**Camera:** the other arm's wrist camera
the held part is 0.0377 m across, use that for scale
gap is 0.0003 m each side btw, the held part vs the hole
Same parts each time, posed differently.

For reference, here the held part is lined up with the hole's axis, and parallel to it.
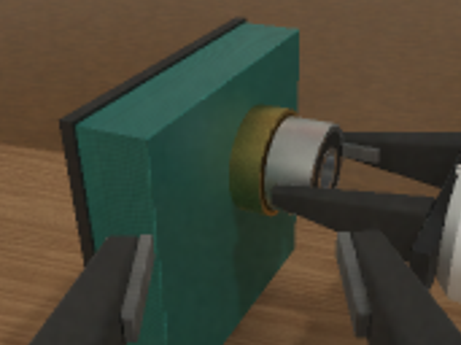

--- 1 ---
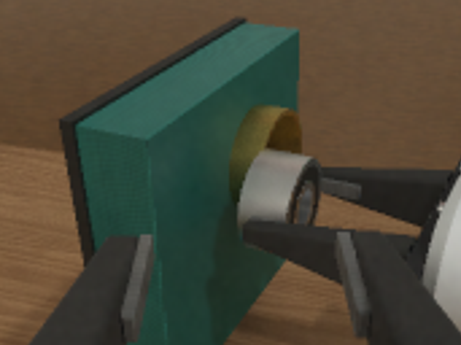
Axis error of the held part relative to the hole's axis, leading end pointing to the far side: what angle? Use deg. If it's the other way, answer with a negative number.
-1

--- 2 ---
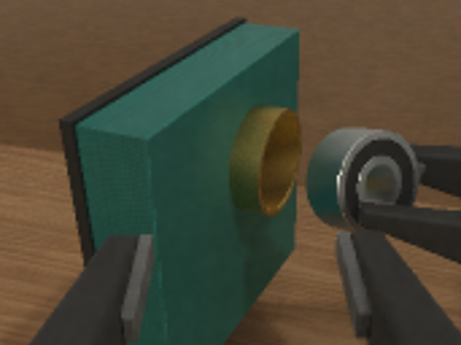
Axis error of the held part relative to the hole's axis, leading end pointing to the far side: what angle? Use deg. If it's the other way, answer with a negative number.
34

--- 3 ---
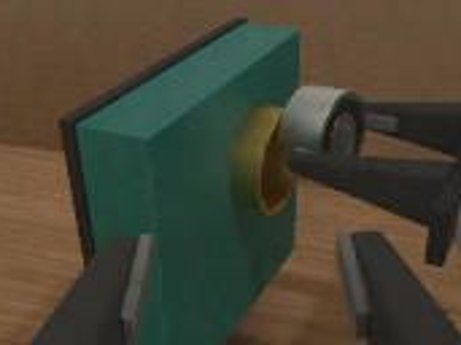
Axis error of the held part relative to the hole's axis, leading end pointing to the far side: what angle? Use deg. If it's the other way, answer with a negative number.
11

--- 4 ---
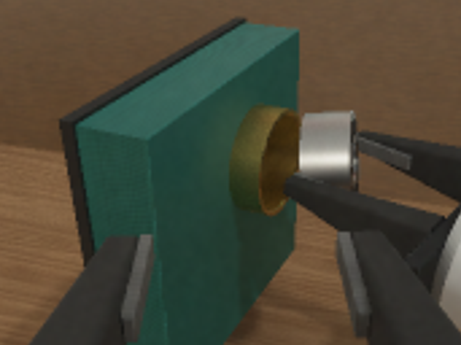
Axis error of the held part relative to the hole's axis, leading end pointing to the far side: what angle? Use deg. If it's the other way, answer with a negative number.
-9

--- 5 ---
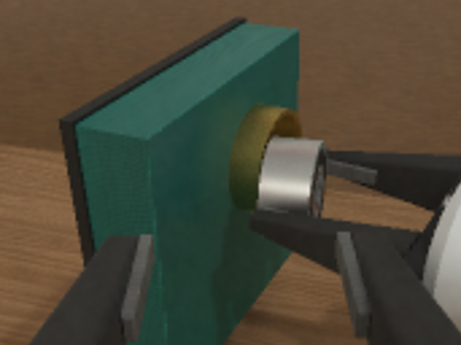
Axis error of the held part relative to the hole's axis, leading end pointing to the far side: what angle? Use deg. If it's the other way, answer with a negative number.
-9

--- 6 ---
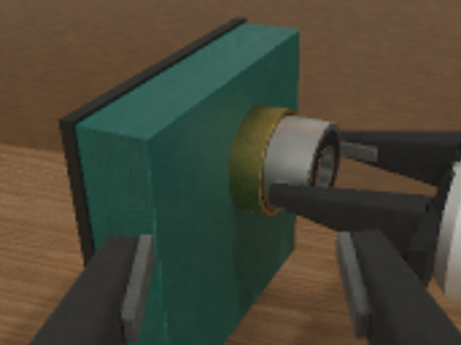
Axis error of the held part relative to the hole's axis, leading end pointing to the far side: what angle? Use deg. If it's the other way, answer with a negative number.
0
